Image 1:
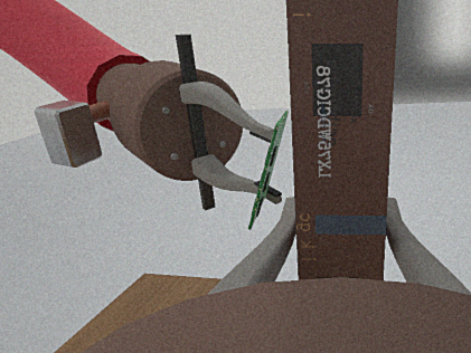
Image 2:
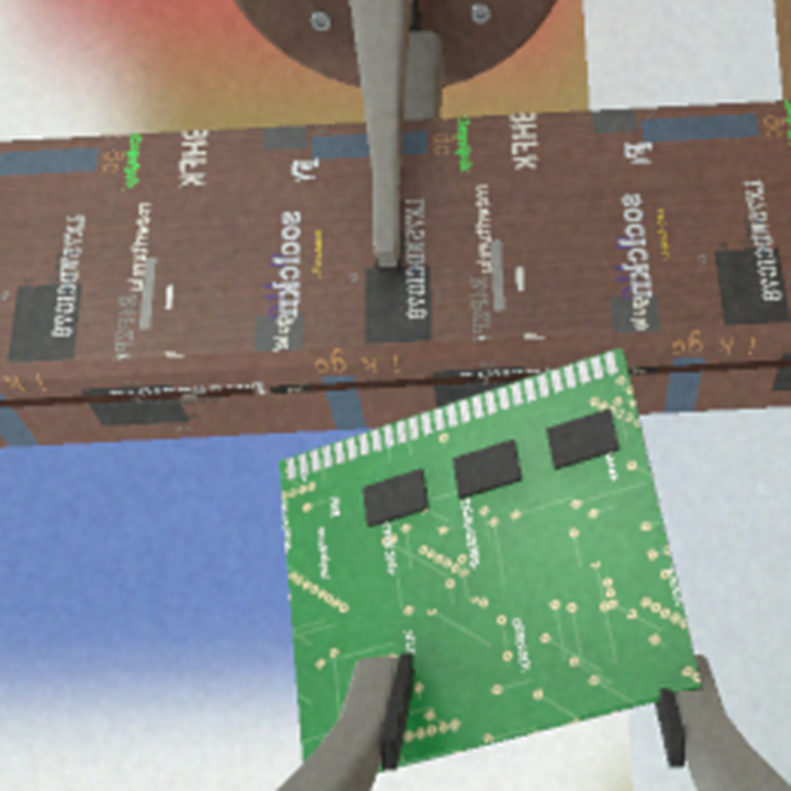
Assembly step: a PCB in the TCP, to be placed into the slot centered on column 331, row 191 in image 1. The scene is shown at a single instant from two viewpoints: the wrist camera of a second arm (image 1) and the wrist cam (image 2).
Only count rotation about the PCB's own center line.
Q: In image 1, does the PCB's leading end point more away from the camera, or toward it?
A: Toward
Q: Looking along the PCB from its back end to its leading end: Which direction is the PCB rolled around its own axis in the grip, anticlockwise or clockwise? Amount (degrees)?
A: 17° anticlockwise
